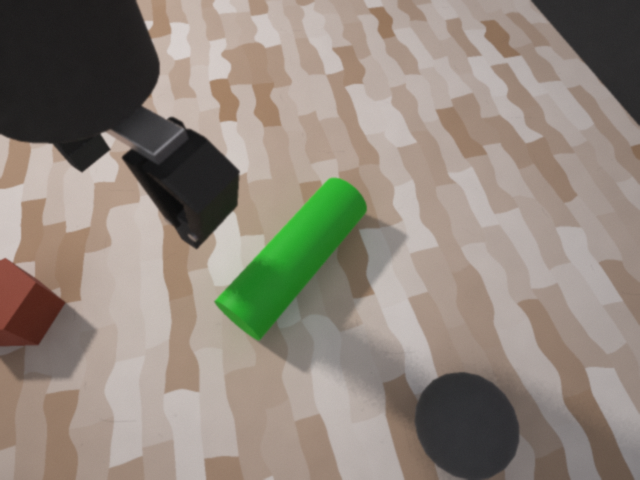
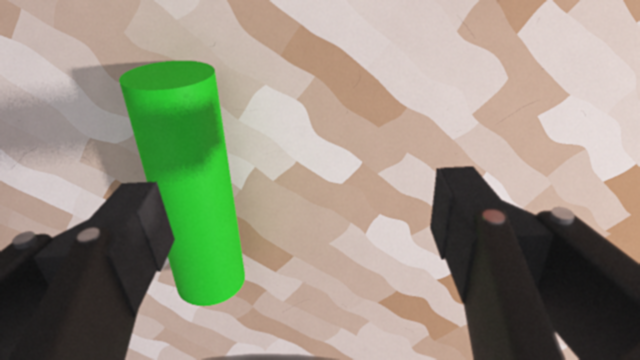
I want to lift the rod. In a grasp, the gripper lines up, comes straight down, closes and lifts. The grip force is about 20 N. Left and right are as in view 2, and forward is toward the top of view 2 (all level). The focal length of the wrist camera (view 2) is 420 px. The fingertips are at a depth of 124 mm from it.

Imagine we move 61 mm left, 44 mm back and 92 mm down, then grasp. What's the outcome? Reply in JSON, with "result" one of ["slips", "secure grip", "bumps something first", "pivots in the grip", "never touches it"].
{"result": "secure grip"}

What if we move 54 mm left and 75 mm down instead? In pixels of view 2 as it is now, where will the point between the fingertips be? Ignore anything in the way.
(184, 106)

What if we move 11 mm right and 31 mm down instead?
(332, 155)
